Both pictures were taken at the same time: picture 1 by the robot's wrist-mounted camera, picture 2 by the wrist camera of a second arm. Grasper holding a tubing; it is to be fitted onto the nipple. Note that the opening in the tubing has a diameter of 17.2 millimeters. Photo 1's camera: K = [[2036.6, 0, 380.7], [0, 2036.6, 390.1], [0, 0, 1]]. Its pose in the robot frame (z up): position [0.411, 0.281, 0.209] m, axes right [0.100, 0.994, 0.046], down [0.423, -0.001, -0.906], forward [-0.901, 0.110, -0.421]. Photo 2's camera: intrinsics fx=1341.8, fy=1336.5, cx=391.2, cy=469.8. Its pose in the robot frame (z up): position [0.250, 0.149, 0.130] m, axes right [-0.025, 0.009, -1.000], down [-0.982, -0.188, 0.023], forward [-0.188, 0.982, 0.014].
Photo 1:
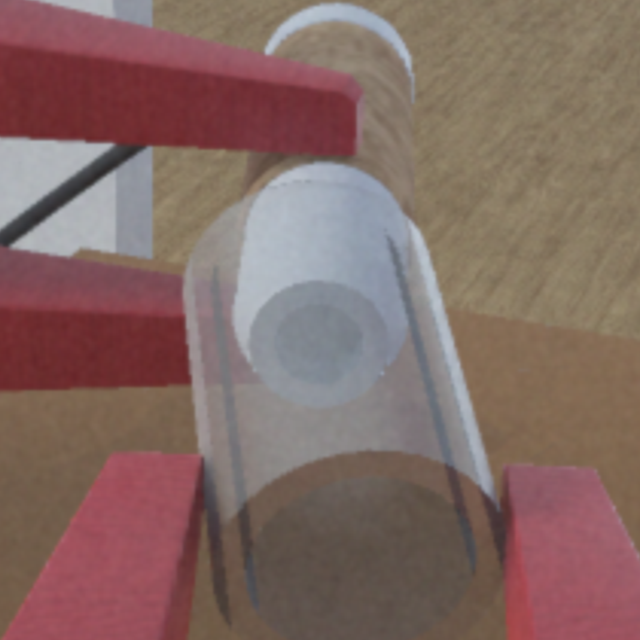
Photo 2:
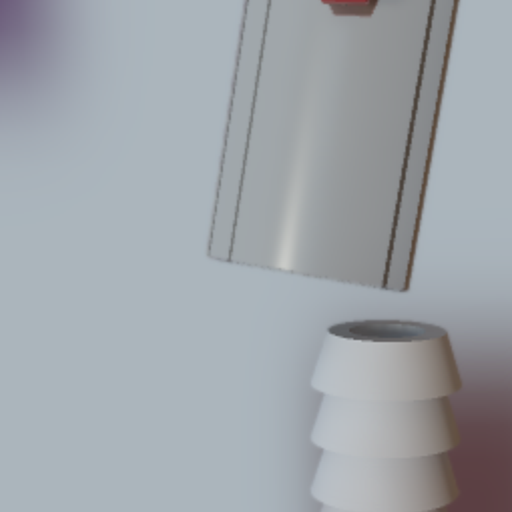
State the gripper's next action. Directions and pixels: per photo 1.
Tilt the tubing's back end 9° to the left and 9° nearer to the camera, pivoting on its leading end. Shift the tubing 1.4 mm to the right and 8.6 mm further from the camera. Then slide it straight on.
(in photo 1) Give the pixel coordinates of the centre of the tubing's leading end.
[308, 286]
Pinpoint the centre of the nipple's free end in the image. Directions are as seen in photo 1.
[318, 344]
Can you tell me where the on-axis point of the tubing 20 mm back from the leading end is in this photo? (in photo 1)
[334, 423]
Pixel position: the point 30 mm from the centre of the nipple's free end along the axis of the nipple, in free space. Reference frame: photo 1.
[308, 510]
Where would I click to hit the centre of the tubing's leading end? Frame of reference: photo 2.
[307, 275]
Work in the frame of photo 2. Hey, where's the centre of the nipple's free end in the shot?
[387, 330]
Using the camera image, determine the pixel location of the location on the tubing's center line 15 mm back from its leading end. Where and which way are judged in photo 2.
[330, 134]
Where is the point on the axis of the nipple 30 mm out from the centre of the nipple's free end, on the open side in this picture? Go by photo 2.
[392, 44]
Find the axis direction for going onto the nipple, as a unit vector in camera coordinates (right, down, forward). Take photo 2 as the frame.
[-0.02, 0.96, 0.29]
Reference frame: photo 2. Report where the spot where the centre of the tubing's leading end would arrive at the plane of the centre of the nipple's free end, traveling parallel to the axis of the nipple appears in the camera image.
[307, 330]
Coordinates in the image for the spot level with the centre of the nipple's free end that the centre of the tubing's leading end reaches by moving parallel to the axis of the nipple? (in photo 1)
[310, 258]
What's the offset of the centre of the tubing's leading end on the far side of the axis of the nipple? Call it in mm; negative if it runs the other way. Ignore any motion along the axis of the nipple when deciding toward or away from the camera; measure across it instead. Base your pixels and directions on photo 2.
-0.7
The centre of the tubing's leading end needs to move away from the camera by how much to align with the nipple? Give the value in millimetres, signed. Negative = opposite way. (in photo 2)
0.7
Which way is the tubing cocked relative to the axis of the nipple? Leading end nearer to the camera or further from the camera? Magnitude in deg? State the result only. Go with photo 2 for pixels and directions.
8° nearer
